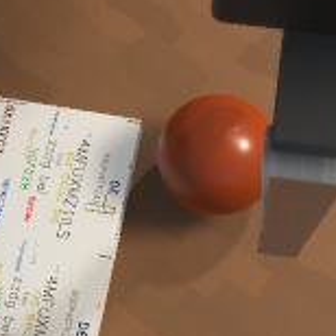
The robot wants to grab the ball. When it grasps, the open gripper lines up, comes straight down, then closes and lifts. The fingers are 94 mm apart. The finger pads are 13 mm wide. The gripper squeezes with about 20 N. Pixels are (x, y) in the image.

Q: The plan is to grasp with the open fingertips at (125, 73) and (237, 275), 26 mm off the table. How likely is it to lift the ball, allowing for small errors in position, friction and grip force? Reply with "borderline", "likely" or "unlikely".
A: borderline
